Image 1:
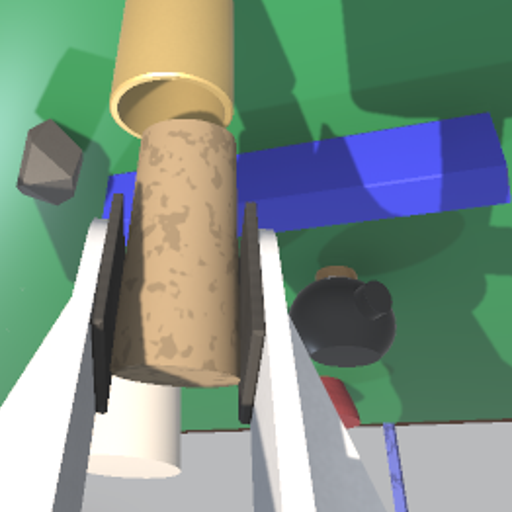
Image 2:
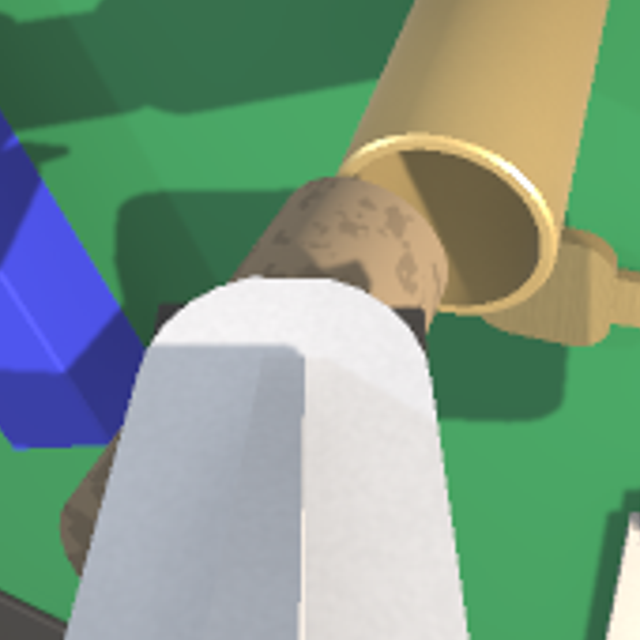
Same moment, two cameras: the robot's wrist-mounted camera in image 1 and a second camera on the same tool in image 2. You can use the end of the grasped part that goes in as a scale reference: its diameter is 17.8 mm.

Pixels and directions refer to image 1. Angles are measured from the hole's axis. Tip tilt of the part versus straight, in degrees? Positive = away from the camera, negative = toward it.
-6°
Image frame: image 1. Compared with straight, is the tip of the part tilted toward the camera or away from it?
The tip is tilted 6° toward the camera.
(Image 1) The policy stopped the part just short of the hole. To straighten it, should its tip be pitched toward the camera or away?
Its tip should be pitched away from the camera.
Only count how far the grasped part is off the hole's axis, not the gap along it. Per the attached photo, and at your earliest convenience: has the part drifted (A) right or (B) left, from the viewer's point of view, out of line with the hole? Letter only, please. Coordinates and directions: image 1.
A
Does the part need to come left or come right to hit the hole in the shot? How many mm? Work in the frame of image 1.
Left, 3 mm
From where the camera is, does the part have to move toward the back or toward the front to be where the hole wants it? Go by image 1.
front
